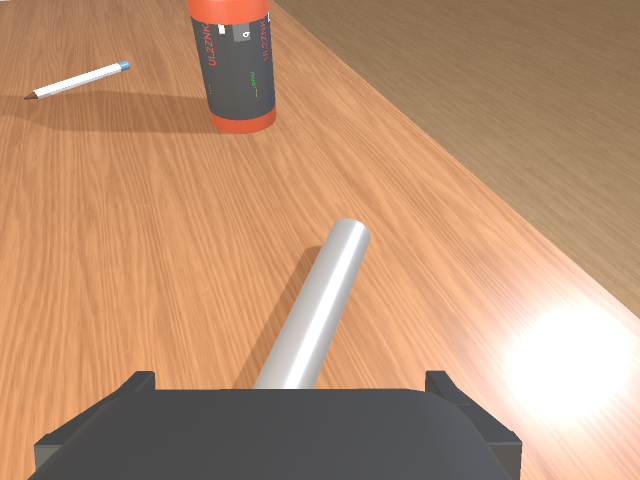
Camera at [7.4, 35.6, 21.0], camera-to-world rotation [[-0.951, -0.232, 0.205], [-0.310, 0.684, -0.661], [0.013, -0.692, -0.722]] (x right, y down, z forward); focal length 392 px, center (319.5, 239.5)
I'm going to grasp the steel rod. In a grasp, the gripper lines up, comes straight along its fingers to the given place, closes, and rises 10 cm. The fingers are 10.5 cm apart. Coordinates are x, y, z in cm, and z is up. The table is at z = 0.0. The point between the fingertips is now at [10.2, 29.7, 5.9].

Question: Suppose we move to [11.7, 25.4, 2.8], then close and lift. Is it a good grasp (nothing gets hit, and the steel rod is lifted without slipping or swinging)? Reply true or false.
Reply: false

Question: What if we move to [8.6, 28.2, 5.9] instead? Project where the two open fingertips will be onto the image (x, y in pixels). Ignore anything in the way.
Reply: [214, 364] and [471, 363]

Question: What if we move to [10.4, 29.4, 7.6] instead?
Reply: [145, 360] and [432, 359]

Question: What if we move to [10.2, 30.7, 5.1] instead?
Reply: [147, 419] and [417, 418]

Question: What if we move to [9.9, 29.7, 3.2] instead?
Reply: [180, 416] and [419, 415]

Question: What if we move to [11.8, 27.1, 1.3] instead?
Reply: [185, 368] and [383, 367]

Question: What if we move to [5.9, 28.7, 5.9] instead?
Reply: [269, 398] and [540, 397]

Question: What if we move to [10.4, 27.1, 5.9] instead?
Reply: [187, 331] and [428, 330]
